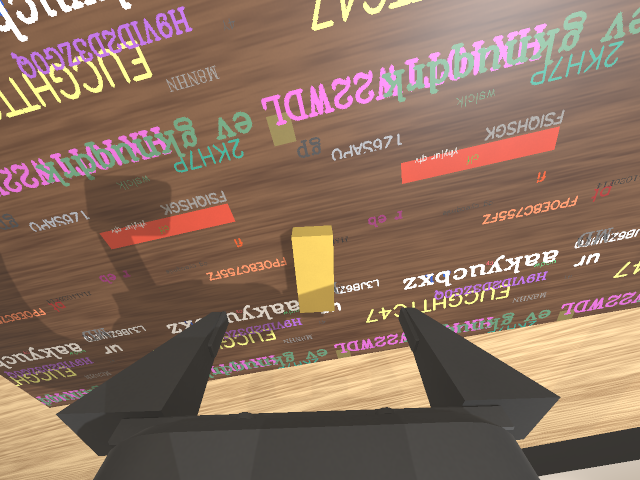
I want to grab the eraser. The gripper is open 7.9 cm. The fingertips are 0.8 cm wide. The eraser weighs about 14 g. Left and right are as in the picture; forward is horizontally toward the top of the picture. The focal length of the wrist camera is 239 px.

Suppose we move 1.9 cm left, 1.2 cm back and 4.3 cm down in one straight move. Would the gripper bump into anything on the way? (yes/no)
no

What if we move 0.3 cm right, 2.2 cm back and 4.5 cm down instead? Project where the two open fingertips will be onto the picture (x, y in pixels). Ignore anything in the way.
(259, 288) and (377, 286)

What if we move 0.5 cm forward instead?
(225, 307) and (401, 304)

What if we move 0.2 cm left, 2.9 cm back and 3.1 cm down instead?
(248, 311) and (373, 308)

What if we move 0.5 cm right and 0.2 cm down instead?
(240, 313) and (408, 309)

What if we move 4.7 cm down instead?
(250, 259) and (375, 257)

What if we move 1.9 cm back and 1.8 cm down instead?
(243, 317) and (383, 313)

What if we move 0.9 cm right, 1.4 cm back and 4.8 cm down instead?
(268, 276) and (386, 274)

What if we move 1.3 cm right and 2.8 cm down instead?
(267, 277) and (406, 275)
